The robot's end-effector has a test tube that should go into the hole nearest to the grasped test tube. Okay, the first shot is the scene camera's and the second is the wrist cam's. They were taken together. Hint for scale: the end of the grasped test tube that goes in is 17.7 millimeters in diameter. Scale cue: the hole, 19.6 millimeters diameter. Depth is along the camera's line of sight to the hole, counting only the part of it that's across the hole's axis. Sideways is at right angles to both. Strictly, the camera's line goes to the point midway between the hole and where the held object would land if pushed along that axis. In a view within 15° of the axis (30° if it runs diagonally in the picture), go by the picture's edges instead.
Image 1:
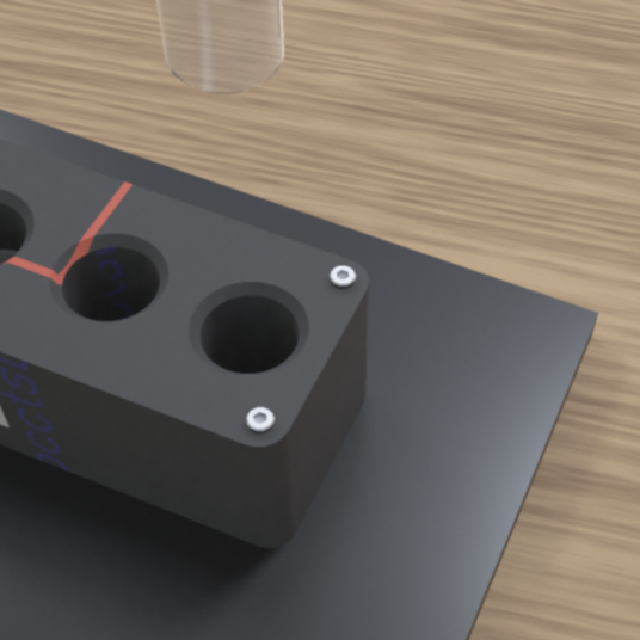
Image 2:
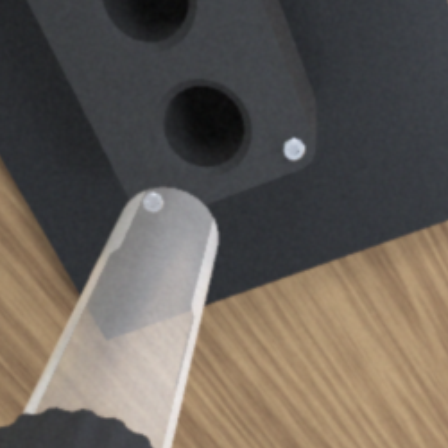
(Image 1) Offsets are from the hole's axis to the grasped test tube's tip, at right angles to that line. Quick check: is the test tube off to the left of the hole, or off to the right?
It's off to the right.
